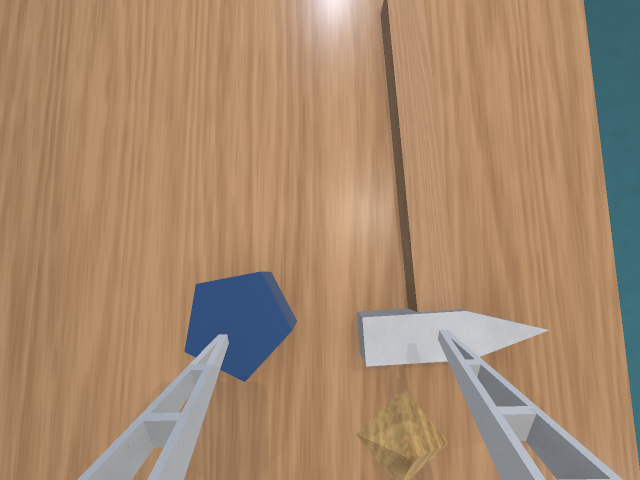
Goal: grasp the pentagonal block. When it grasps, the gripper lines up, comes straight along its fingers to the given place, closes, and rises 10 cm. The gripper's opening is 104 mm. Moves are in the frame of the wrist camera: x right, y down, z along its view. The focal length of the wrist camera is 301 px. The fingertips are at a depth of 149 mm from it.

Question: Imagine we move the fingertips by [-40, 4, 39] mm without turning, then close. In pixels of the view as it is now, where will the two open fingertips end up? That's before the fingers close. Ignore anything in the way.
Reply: [183, 325] and [350, 321]

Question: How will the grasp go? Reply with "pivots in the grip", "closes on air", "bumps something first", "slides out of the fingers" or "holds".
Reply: holds

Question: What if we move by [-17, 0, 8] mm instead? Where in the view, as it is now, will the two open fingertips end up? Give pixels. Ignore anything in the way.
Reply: [199, 333] and [399, 329]

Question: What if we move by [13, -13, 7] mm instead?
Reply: [257, 308] and [458, 304]

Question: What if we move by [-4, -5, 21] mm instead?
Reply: [232, 317] and [416, 313]
